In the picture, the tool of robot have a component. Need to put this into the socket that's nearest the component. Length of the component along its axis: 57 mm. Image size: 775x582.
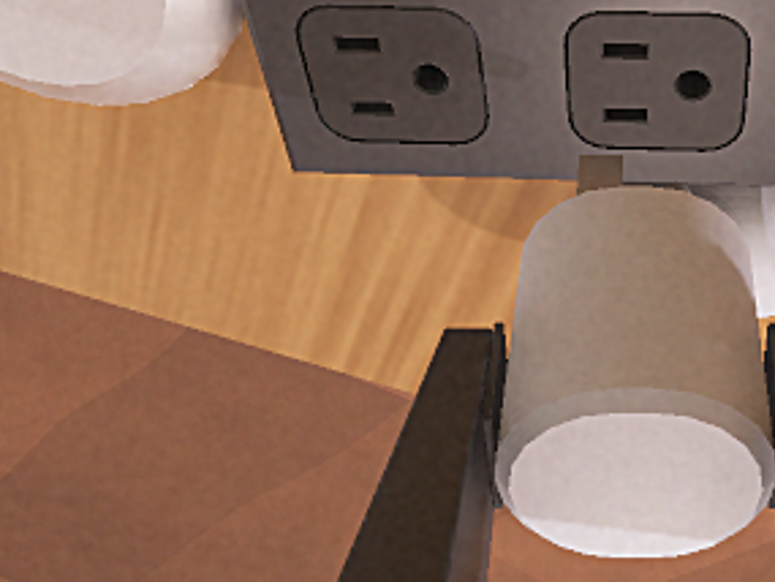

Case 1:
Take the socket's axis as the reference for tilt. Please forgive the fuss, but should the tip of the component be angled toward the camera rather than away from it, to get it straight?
Yes
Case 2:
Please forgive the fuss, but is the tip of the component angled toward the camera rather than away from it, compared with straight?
No
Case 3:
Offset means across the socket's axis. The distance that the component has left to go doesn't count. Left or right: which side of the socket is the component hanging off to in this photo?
left
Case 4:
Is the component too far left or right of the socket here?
left
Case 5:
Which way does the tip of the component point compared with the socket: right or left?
Left
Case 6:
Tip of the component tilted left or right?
Left
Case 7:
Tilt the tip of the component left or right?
Right
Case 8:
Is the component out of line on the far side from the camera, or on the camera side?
On the far side from the camera, 3.7 mm.
